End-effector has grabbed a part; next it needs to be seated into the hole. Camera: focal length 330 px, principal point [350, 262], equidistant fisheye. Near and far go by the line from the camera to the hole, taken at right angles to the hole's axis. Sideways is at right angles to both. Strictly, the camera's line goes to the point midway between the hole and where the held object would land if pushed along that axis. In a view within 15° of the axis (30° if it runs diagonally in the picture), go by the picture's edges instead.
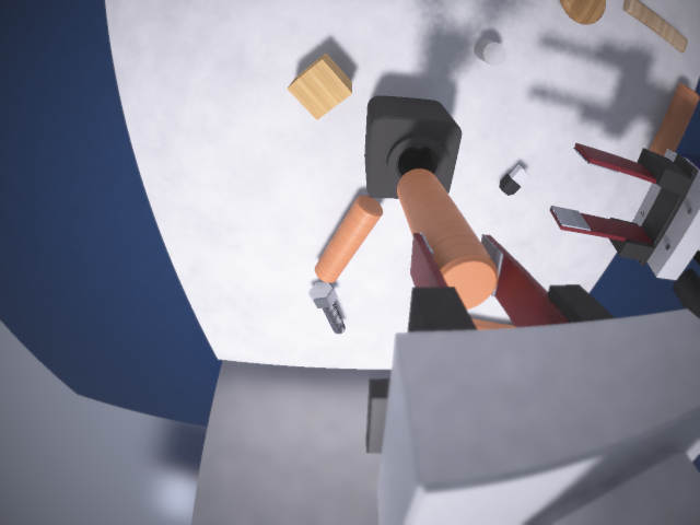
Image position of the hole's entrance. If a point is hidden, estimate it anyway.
[418, 165]

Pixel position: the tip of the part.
[417, 188]

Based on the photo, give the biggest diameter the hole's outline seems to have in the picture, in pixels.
41

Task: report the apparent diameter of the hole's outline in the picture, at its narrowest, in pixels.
36

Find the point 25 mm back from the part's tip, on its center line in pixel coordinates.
[425, 202]

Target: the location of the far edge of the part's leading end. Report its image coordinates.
[423, 204]

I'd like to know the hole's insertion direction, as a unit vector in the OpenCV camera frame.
[0.01, -0.70, 0.72]

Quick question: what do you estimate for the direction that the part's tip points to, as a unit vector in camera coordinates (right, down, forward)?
[-0.02, -0.57, 0.82]

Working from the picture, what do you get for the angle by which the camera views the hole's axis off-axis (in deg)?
29

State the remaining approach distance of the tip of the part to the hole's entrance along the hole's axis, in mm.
24 mm

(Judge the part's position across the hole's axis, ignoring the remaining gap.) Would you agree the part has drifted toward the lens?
No

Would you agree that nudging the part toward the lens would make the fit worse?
No

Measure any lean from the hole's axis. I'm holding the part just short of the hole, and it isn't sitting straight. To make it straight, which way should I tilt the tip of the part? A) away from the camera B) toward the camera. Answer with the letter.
B

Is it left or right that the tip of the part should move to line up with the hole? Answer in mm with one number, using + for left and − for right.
-6
